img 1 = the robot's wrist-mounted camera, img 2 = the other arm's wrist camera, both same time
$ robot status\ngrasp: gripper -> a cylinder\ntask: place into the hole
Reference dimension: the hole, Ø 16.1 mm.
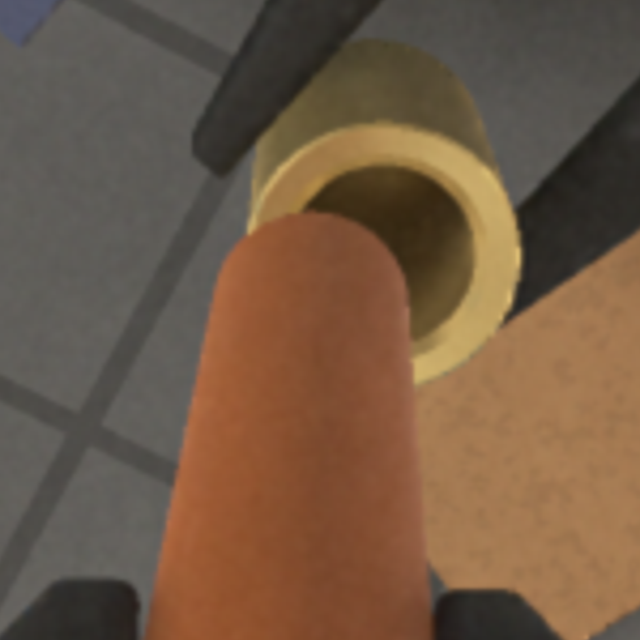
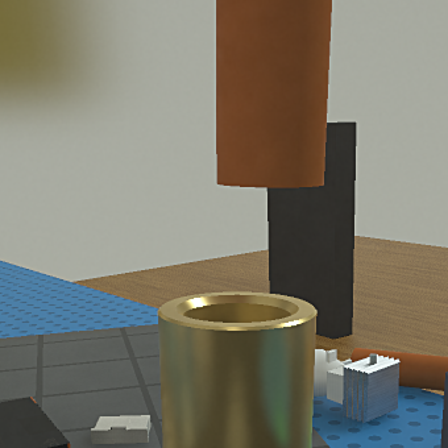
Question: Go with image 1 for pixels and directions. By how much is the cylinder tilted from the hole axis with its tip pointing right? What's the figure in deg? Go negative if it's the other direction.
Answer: 0.9

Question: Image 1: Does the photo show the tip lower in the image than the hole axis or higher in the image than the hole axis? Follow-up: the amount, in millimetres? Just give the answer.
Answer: higher, 0.2 mm

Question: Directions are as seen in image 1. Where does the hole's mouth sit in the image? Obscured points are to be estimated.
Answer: (382, 259)

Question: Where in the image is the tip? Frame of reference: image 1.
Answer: (310, 307)

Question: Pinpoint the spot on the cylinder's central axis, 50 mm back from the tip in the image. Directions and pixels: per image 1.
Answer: (297, 518)

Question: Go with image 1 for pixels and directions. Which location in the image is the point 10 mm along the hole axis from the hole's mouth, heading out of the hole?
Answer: (385, 288)

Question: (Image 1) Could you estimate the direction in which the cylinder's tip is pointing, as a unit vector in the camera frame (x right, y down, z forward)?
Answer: [0.04, -0.33, 0.94]

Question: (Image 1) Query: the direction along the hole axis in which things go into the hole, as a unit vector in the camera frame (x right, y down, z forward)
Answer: [0.02, -0.33, 0.95]

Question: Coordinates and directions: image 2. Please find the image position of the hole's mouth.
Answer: (237, 307)

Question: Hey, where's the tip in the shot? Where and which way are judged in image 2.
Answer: (270, 183)

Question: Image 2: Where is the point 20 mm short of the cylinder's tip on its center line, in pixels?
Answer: (273, 28)

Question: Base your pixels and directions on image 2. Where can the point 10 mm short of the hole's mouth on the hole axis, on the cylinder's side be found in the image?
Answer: (237, 238)

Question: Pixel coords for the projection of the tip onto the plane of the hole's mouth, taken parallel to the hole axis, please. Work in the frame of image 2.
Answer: (268, 302)

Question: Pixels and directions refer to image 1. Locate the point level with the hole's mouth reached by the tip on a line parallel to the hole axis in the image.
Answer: (310, 257)

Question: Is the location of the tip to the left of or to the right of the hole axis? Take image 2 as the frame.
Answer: right
